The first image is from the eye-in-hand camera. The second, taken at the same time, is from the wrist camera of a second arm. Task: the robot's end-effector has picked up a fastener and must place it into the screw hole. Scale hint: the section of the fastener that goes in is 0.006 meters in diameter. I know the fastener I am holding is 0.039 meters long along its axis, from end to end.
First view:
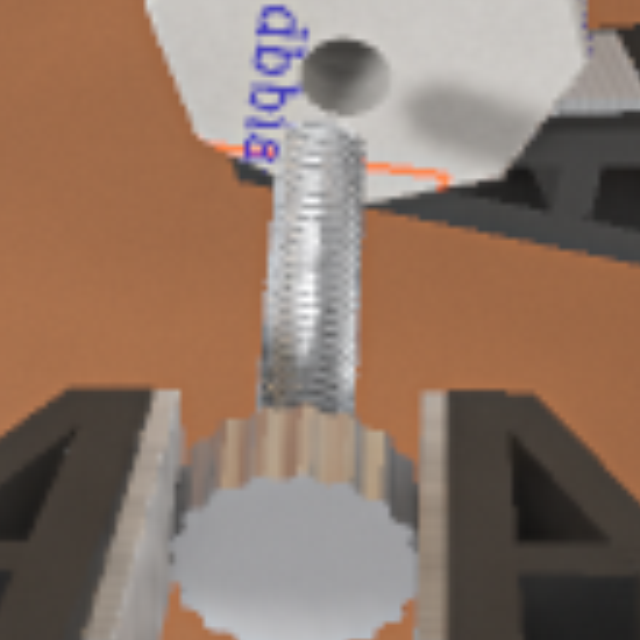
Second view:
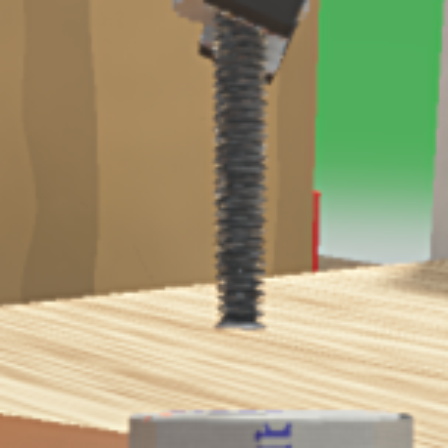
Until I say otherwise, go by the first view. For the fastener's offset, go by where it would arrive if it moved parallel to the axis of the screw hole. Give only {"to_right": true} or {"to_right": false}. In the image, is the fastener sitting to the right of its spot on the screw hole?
{"to_right": false}
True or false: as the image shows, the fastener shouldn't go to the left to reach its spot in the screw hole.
True
